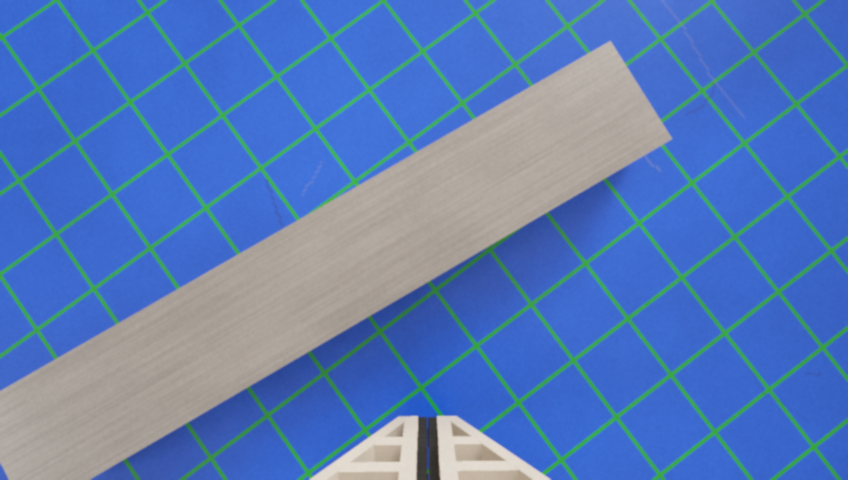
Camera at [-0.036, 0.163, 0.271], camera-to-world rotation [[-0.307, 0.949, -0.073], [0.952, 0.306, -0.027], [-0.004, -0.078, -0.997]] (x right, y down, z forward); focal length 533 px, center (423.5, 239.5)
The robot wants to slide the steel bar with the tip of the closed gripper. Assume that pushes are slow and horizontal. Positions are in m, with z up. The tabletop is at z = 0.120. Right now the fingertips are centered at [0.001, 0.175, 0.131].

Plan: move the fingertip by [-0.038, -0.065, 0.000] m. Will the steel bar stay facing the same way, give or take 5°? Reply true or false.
false

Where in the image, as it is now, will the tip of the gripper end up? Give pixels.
[235, 218]
